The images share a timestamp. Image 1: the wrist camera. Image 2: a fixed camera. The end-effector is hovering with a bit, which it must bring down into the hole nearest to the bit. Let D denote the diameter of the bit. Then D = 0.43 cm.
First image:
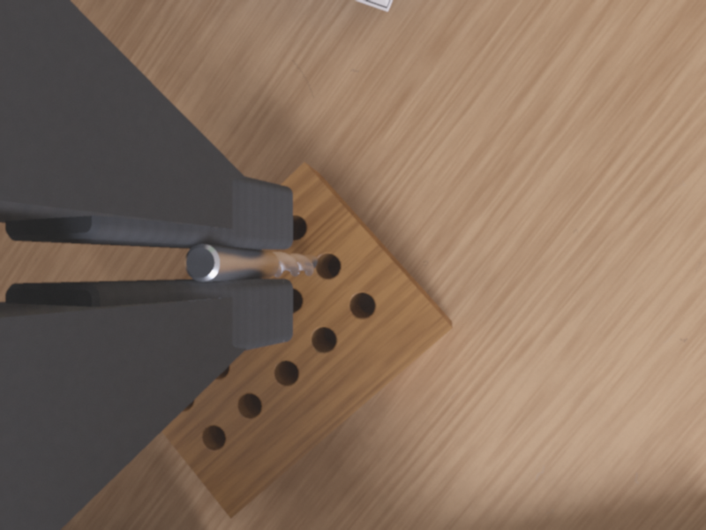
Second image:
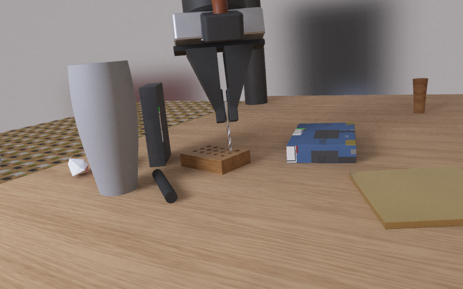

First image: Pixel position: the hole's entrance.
(327, 266)
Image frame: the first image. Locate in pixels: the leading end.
(311, 265)
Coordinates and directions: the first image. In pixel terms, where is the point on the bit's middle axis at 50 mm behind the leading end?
(208, 262)
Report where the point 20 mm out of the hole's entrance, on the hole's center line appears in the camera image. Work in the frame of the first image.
(303, 265)
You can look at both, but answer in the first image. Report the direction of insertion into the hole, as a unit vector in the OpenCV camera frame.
[0.17, 0.00, 0.98]
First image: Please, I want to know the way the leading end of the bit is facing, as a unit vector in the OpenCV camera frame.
[0.17, 0.00, 0.98]
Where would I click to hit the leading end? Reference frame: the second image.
(230, 150)
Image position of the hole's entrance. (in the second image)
(230, 153)
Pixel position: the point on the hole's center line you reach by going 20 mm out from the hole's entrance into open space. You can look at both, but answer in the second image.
(228, 134)
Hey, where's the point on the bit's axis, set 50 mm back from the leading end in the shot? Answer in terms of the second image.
(226, 103)
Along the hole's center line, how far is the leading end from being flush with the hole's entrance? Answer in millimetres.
2.2 mm
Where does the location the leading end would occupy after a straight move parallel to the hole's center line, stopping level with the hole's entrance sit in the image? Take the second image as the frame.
(230, 152)
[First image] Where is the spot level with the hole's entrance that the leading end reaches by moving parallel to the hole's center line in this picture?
(313, 265)
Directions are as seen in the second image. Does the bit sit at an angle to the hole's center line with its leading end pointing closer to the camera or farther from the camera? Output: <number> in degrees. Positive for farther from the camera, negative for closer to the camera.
0
